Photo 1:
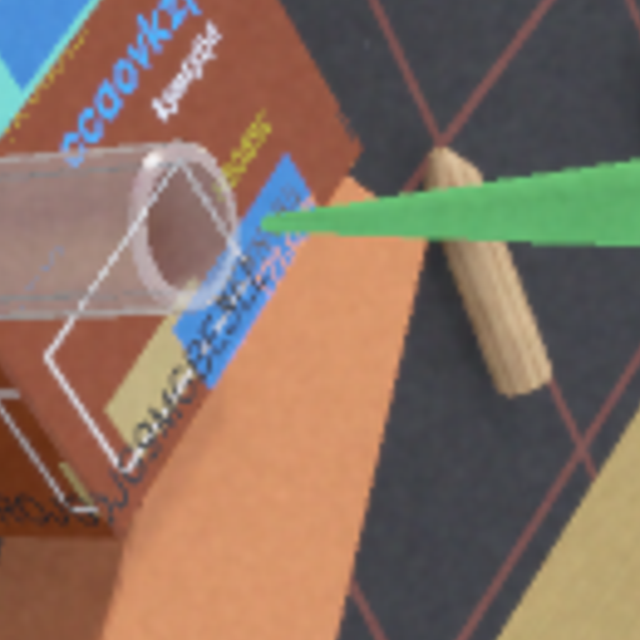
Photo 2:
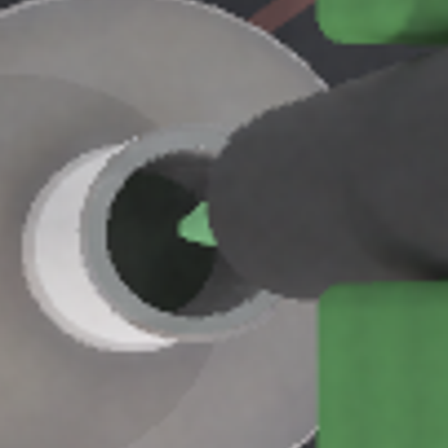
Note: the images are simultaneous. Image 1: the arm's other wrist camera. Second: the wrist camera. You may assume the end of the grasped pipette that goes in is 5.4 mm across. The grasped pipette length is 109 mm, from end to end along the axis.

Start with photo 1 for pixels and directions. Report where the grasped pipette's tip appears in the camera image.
(266, 223)
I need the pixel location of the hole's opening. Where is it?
(189, 227)
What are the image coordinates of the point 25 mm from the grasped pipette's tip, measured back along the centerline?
(600, 205)
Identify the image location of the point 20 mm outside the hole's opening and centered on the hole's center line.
(449, 210)
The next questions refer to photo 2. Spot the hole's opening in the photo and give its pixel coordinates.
(195, 232)
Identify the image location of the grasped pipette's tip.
(190, 228)
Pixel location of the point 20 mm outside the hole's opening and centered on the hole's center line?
(241, 221)
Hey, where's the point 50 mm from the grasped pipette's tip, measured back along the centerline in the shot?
(397, 181)
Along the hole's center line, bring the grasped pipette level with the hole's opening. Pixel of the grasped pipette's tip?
(178, 231)
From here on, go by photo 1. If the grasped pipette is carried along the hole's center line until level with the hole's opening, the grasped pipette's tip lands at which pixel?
(196, 228)
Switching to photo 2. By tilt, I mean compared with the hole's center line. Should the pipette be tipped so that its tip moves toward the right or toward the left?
Its tip should move toward the right.
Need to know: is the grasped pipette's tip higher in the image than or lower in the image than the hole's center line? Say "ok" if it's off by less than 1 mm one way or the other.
ok
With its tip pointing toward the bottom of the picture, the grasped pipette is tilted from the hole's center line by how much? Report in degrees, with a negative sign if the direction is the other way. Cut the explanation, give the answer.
0
